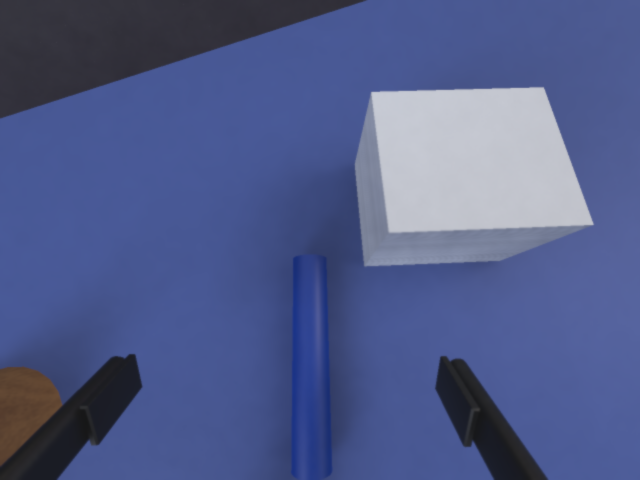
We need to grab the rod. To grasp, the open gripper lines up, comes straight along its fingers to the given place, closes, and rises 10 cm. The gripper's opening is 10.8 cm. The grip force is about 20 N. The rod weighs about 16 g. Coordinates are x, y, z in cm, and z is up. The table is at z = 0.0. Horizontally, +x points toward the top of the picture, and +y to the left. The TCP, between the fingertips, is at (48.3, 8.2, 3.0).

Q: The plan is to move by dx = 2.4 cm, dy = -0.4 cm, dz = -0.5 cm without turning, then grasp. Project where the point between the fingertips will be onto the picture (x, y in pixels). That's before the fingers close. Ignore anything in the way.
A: (302, 305)

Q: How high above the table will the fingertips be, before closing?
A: 2.5 cm

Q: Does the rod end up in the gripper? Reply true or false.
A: false
